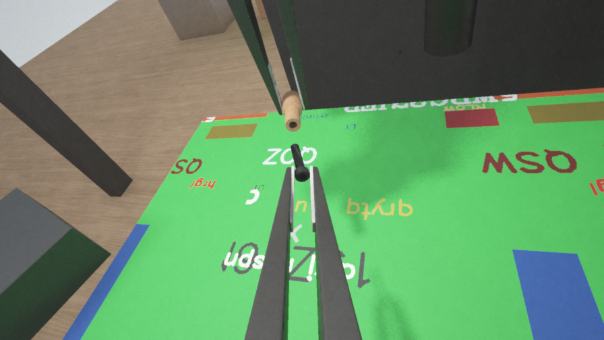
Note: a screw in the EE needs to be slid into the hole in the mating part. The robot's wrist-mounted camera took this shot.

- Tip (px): x=294, y=146
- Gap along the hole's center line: 25.1 mm
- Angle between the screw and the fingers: 10°
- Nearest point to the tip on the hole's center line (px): x=294, y=153
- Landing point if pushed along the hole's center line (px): x=293, y=118
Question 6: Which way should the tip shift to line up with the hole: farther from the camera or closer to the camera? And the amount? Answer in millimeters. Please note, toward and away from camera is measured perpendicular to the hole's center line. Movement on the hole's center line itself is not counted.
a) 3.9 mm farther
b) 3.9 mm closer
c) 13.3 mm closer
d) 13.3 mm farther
a
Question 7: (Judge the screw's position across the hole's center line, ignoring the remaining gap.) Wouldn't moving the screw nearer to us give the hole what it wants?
No
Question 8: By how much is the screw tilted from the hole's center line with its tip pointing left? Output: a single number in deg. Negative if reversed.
+7
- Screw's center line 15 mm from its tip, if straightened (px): x=295, y=167
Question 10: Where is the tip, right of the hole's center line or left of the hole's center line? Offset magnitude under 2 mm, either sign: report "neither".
neither
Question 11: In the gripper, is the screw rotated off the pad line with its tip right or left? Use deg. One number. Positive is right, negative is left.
-10
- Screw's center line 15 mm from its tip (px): x=300, y=167
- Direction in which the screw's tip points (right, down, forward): [-0.17, -0.63, 0.76]
